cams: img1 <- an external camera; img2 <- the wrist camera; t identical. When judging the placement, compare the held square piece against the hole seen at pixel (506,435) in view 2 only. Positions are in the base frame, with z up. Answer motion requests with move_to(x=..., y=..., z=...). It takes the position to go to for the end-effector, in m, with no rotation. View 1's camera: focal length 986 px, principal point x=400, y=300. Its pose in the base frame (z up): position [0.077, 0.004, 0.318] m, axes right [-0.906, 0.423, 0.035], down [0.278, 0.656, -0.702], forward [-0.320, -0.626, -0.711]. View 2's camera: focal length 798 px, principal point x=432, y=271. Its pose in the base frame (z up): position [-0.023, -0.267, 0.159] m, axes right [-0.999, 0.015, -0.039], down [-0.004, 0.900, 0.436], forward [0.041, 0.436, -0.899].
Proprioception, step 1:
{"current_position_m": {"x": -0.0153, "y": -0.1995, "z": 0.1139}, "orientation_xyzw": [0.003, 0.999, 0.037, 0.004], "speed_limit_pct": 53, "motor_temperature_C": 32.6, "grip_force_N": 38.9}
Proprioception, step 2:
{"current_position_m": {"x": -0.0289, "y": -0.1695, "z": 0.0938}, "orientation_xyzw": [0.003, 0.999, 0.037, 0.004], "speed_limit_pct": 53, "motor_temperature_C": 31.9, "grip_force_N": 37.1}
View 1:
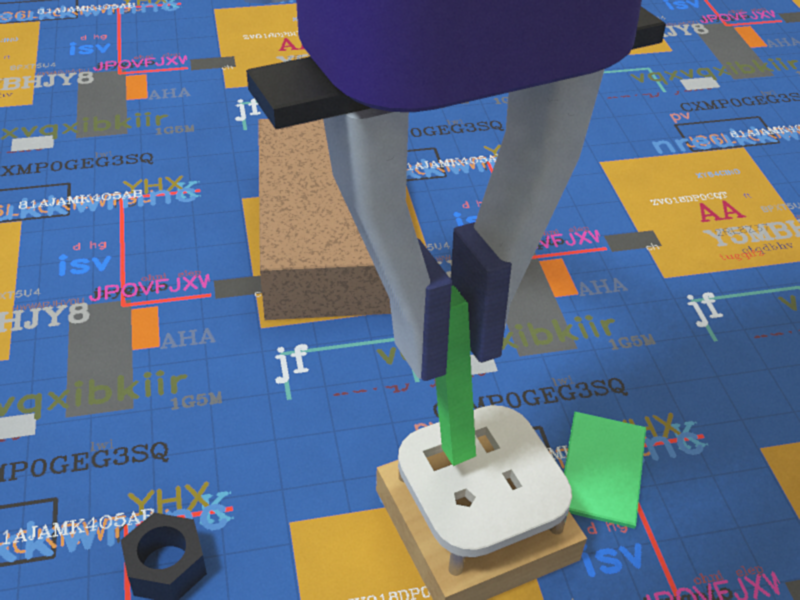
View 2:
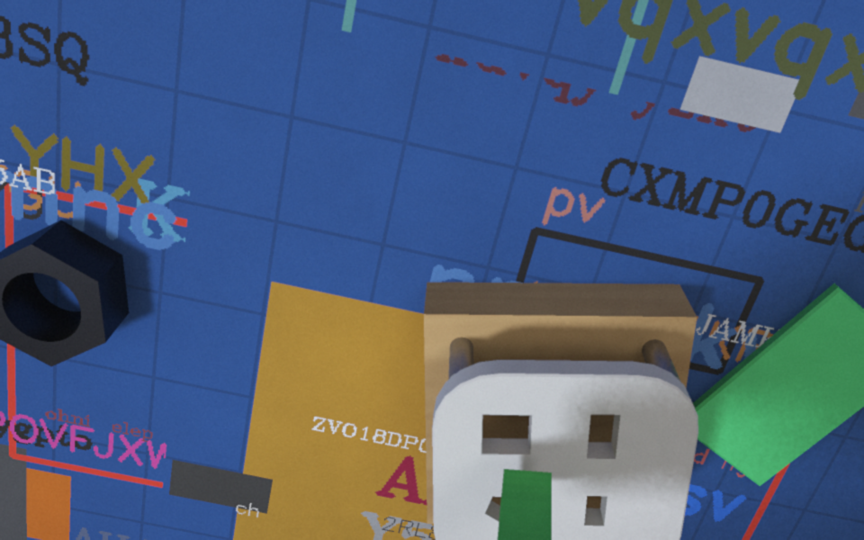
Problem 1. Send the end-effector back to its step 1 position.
move_to(x=-0.0153, y=-0.1995, z=0.1139)
